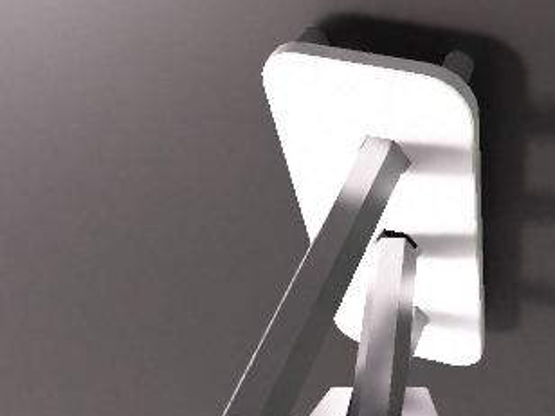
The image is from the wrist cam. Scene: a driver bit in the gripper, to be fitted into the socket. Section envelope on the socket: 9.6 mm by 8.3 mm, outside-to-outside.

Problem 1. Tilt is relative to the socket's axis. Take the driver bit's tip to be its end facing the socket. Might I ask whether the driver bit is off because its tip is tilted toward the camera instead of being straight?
No
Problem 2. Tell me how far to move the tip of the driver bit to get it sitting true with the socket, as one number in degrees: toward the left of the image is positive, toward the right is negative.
-11°
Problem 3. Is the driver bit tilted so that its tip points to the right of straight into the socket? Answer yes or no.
no
